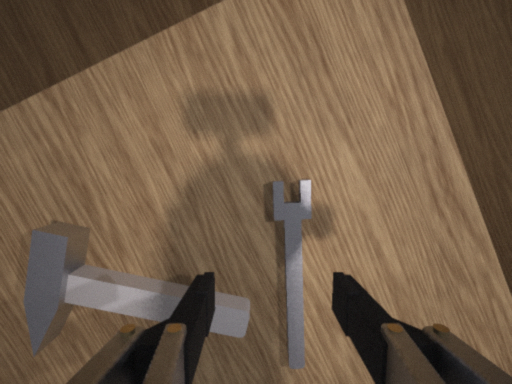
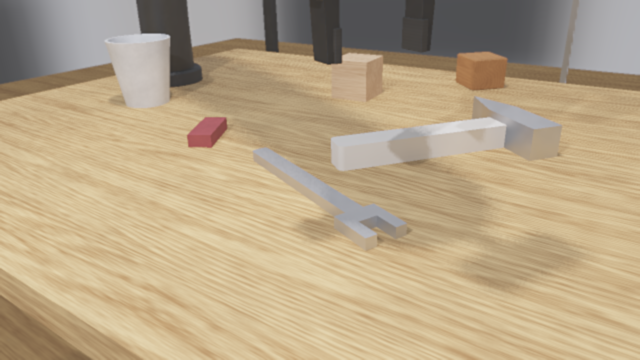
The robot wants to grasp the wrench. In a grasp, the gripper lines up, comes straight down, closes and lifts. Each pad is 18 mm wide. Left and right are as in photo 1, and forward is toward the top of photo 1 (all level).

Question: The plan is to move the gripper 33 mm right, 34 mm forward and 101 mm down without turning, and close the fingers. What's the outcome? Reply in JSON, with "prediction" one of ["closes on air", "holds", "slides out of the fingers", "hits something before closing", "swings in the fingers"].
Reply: {"prediction": "holds"}

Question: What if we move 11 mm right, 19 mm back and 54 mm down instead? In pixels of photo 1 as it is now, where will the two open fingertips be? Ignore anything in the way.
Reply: (241, 278) and (322, 278)

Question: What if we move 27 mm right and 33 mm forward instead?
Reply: (268, 228) and (388, 229)

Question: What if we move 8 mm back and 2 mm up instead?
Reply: (214, 308) and (332, 308)

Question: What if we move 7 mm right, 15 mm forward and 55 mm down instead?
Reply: (236, 233) and (319, 233)

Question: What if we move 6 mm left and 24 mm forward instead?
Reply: (202, 245) and (322, 245)

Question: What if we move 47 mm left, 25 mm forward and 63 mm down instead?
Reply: (164, 216) and (245, 216)
